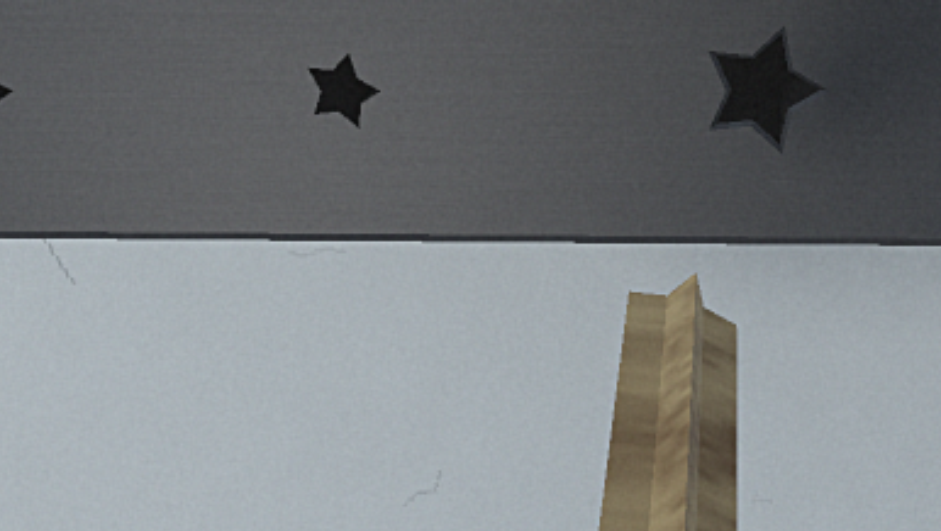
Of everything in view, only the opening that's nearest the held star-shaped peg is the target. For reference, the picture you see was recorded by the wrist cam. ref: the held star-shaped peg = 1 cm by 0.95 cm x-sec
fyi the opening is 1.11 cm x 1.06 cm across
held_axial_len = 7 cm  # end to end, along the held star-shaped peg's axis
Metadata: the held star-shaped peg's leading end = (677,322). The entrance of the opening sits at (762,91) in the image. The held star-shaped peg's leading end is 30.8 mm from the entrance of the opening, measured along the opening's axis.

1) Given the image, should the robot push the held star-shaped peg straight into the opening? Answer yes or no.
No. Swing the held star-shaped peg's rear end 3° left, pivoting on its leading end. Move the held star-shaped peg 5.0 mm right and 12.4 mm to the near side. Then slide it straight in.
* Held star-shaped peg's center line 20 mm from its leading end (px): (670,437)
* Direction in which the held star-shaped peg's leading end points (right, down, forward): [0.03, -0.59, 0.81]
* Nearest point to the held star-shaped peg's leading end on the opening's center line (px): (752,195)
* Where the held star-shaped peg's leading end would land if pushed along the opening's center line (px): (698,202)
